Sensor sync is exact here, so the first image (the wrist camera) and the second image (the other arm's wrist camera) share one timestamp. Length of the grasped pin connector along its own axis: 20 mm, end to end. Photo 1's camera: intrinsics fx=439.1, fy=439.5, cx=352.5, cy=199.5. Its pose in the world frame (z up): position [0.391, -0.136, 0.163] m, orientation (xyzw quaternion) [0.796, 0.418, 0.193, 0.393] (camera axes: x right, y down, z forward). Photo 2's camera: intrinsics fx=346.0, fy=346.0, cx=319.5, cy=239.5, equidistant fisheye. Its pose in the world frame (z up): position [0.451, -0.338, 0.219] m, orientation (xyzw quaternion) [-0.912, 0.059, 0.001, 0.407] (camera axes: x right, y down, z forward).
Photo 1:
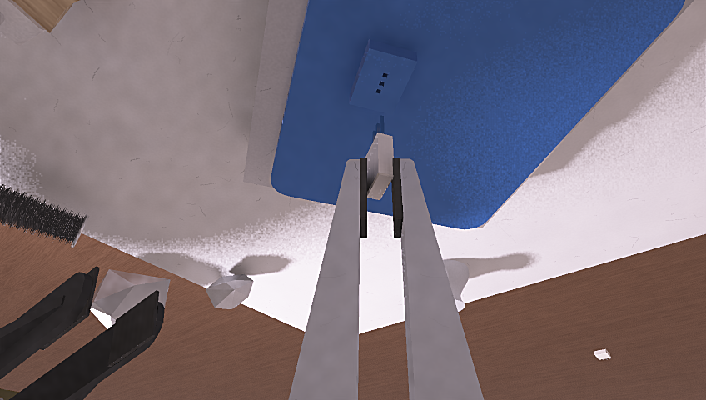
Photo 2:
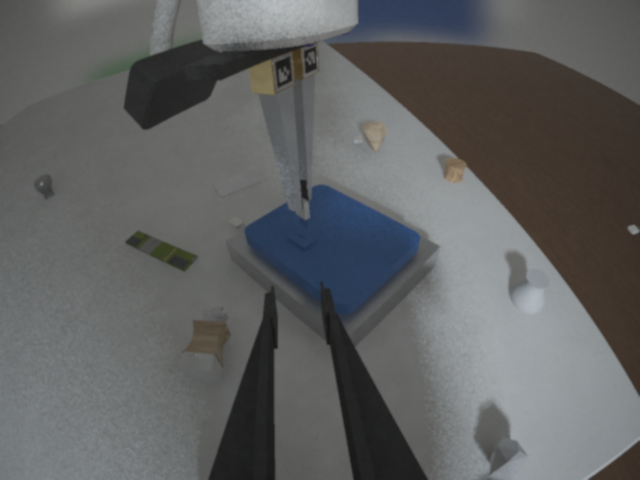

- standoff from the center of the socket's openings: 11.4 mm
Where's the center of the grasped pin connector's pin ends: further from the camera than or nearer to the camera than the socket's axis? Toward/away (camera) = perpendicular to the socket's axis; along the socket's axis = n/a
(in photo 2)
nearer
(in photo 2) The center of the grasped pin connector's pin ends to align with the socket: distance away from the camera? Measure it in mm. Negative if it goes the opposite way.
2.6
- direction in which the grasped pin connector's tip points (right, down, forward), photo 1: [0.02, -0.79, 0.62]
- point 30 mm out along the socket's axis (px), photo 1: [384, 173]
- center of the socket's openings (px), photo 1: [381, 83]
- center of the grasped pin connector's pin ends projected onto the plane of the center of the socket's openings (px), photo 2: [305, 239]
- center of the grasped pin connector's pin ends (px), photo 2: [303, 225]
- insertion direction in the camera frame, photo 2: [0.05, 0.74, 0.67]
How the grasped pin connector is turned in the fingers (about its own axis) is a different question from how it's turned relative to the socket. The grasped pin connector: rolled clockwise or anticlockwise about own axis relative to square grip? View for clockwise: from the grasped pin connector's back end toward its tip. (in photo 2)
clockwise
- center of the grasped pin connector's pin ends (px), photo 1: [377, 124]
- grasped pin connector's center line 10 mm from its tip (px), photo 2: [302, 212]
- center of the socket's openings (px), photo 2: [301, 236]
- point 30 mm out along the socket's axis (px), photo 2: [297, 198]
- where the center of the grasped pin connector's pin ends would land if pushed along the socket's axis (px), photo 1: [377, 94]
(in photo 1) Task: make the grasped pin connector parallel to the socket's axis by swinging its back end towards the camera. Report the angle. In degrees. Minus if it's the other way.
0
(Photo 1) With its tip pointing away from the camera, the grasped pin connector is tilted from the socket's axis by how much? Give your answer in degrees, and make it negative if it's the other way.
0
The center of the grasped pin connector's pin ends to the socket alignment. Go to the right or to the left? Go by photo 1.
right
